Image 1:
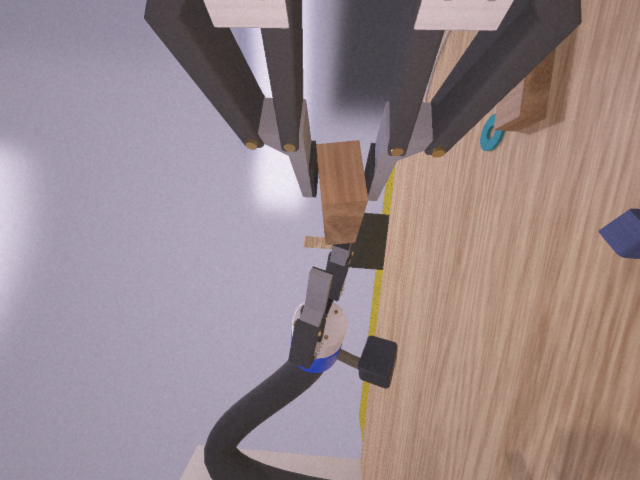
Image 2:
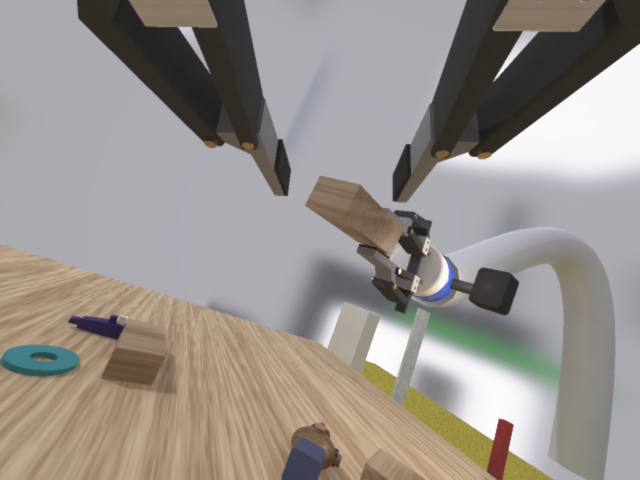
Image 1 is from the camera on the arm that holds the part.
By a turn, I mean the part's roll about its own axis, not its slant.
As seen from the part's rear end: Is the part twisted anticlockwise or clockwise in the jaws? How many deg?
9 degrees anticlockwise
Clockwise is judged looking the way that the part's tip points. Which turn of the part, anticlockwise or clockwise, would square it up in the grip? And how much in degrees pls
9 degrees clockwise
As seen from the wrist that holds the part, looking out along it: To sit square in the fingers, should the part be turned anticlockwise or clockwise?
Clockwise
